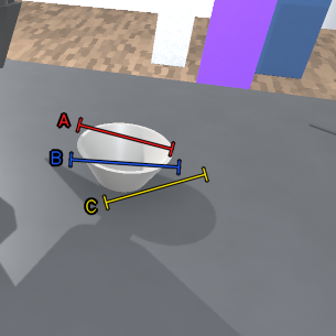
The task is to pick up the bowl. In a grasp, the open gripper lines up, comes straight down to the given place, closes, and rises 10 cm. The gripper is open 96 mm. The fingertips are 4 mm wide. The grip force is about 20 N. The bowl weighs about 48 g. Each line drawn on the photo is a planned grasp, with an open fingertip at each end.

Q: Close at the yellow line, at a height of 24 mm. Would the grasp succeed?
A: No.
